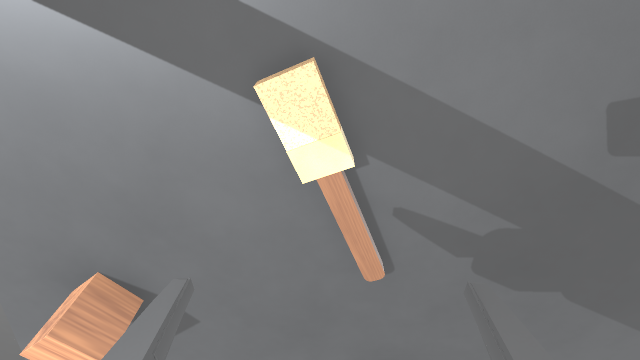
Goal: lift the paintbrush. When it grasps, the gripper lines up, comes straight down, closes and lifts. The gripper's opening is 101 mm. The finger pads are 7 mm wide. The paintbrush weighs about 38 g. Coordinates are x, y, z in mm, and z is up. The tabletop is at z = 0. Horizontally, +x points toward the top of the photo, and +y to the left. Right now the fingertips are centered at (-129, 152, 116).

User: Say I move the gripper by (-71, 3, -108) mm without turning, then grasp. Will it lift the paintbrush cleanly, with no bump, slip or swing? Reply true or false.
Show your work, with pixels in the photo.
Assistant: Open fingertips: (258, 233) and (387, 235)
Their height above the table: 8 mm
Way in: clear.
The fingers overlap it by 4 mm from their tips.
Width at the pads: 18 mm
Once gripped, the pads press on it about 5° from head-on.
Weight: about 38 g
Center of mass: (331, 176), 56 mm horizontally from the middle of where it's gripped
The pads can hold that.
Answer: true

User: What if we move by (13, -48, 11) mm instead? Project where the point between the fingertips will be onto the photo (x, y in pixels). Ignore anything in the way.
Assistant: (479, 287)

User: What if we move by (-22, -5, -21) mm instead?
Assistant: (336, 279)
